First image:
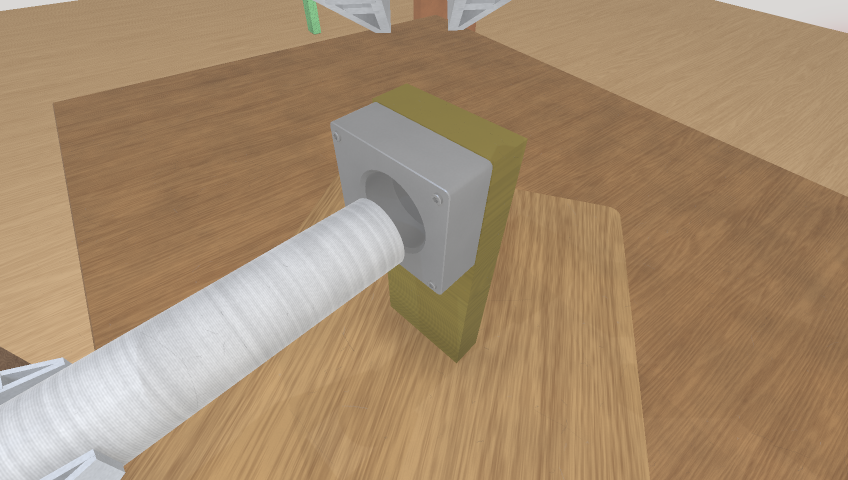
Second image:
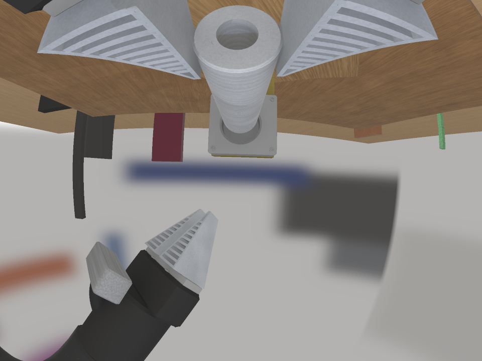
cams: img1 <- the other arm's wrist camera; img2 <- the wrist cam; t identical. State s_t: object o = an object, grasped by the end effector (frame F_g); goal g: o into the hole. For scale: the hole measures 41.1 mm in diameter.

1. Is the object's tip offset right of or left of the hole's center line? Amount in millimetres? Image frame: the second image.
0 mm
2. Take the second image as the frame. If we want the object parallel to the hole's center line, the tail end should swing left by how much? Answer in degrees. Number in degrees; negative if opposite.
1
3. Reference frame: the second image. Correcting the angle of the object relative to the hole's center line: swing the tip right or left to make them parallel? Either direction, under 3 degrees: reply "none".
none
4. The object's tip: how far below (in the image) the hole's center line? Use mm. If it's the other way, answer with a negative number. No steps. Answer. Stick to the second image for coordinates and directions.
-6
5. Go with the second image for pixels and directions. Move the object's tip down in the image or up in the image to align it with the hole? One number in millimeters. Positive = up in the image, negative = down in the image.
-6
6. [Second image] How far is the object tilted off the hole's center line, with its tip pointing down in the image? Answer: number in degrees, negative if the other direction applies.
-1
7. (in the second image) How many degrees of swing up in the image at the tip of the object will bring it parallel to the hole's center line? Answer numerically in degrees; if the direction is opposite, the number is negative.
-1
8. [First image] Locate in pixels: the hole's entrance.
[390, 213]
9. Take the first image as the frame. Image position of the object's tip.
[378, 232]
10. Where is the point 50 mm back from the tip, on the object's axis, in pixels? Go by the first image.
[284, 293]
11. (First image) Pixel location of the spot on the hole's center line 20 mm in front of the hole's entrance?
[357, 235]
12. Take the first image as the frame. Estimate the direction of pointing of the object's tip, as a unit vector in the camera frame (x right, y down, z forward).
[0.70, -0.51, 0.50]
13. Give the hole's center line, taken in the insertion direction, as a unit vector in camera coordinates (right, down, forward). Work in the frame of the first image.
[0.69, -0.53, 0.50]
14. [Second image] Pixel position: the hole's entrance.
[240, 123]
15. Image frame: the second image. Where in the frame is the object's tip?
[240, 116]
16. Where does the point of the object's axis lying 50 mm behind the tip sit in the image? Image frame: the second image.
[239, 101]
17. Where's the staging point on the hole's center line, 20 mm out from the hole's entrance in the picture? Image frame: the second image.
[240, 119]
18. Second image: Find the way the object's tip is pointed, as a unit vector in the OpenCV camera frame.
[0.00, -0.07, 1.00]
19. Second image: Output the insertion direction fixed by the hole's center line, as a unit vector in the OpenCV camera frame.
[0.03, -0.06, 1.00]
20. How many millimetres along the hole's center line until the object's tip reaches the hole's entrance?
9 mm
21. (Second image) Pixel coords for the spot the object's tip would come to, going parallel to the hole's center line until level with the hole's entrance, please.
[240, 118]
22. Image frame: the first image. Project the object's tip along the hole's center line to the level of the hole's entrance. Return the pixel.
[392, 222]
